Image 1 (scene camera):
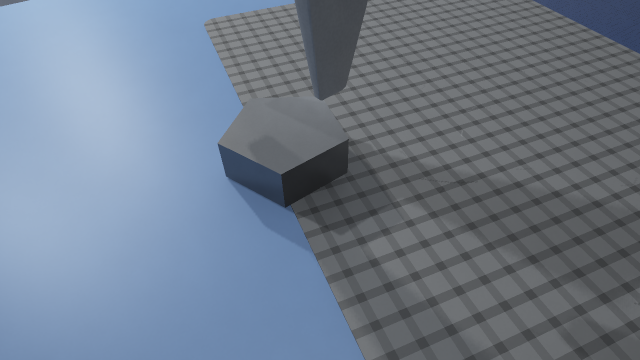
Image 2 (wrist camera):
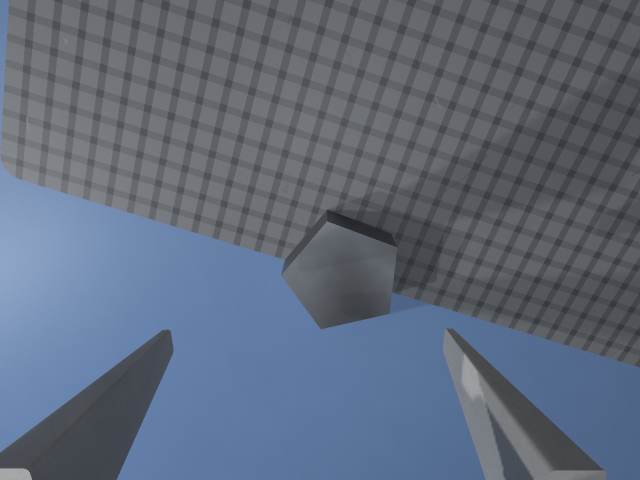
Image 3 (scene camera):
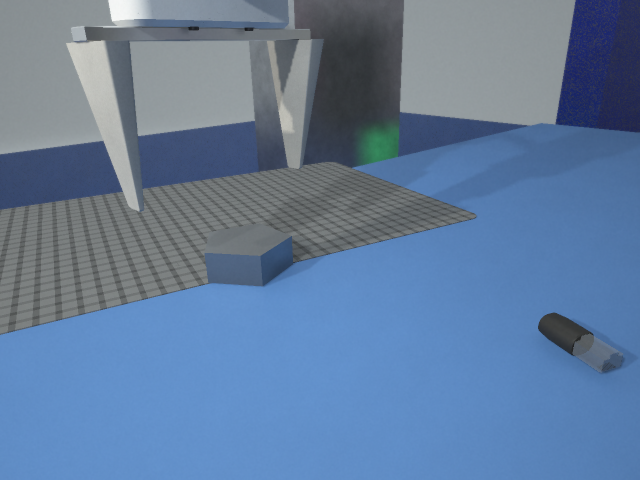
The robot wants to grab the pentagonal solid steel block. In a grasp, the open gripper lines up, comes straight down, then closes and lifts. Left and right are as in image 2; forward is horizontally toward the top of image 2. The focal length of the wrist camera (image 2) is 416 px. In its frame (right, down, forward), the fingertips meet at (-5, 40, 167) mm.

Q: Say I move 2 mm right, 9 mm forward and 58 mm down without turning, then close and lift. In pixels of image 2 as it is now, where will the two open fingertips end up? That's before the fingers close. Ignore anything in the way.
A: (212, 264) and (420, 262)

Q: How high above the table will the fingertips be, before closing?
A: 4 mm

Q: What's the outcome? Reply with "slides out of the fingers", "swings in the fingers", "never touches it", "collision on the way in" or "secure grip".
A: secure grip

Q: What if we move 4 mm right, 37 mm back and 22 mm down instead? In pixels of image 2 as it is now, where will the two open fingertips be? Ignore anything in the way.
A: (206, 381) and (432, 380)

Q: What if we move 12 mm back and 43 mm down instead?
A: (204, 312) and (419, 311)
